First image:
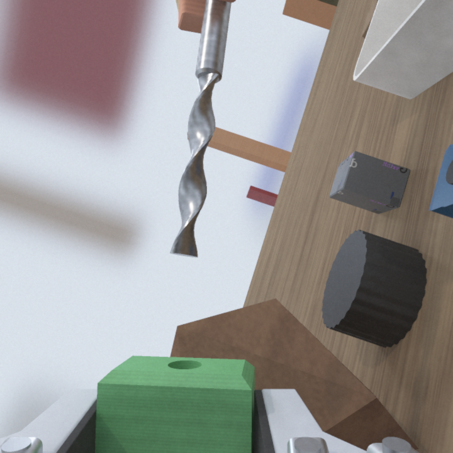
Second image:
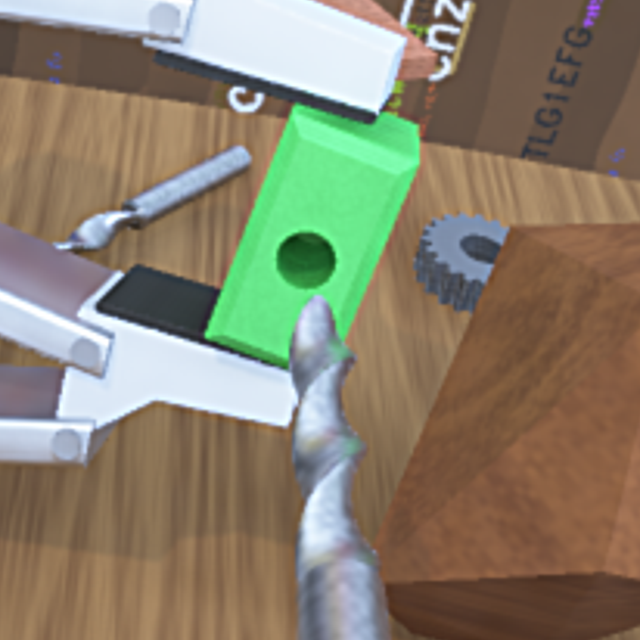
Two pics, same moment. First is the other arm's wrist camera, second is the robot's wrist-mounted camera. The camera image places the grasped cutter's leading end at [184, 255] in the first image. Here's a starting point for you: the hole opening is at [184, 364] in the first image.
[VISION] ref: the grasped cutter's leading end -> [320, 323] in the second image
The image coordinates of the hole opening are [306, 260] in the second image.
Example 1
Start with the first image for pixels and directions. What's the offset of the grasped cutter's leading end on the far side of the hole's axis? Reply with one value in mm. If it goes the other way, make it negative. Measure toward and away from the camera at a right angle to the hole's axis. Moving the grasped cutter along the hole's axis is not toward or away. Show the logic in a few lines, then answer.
The first image: leading end at [184, 255], hole at [184, 364]
The second image: leading end at [320, 323], hole at [306, 260]
Let g be the gap along the axis, d the offset away from the first image's camera, and s the offset to the right in the first image
s ≈ -0.7 mm
In the first image it looks 26.1 mm out along the axis: 0.97 g + 0.25 d = 26.1
In the second image it looks 3.3 mm across the axis (right is positive): 1.0 d + 0.06 s = 3.3
Solving: g = 26.0 mm, d = 3.3 mm
Answer: 3.3

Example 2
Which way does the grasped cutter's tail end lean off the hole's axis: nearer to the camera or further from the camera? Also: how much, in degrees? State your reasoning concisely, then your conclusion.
If it were straight, the grasped cutter would be seen about 91° from end-on
It's seen about 97° from end-on
Its tail end leans 97 - 91 = 6° further from the camera, so its leading end points nearer to the camera
Answer: 6° further
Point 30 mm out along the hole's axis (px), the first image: [187, 239]
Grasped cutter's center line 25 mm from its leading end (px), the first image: [196, 162]
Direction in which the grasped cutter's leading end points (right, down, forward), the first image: [-0.11, 0.97, -0.20]
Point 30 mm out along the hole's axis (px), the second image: [288, 336]
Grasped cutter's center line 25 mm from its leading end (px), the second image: [328, 436]
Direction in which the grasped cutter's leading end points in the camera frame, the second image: [-0.08, -0.49, 0.87]
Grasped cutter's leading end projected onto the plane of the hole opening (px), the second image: [331, 259]
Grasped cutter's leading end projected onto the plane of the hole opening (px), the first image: [182, 361]
